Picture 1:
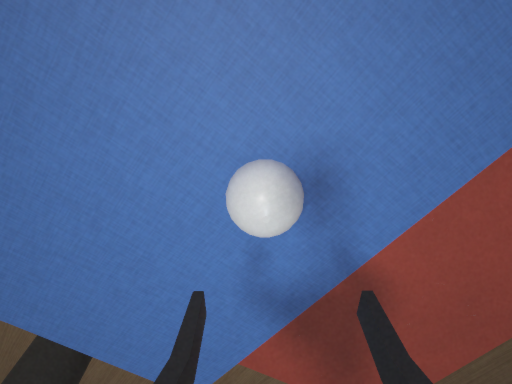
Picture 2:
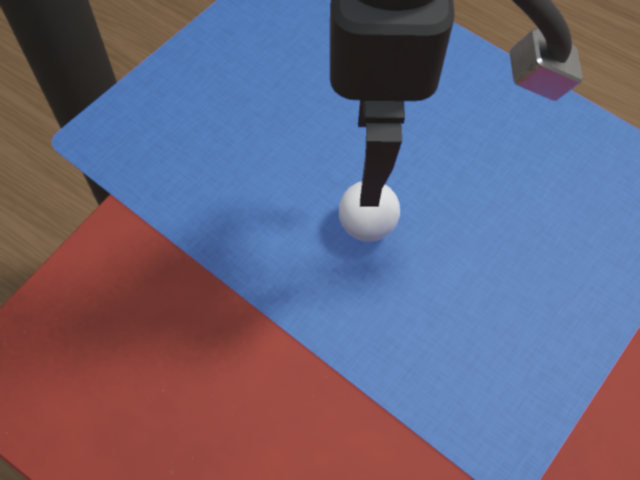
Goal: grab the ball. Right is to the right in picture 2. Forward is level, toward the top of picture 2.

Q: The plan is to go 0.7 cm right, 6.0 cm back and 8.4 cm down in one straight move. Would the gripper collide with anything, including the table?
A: Yes.
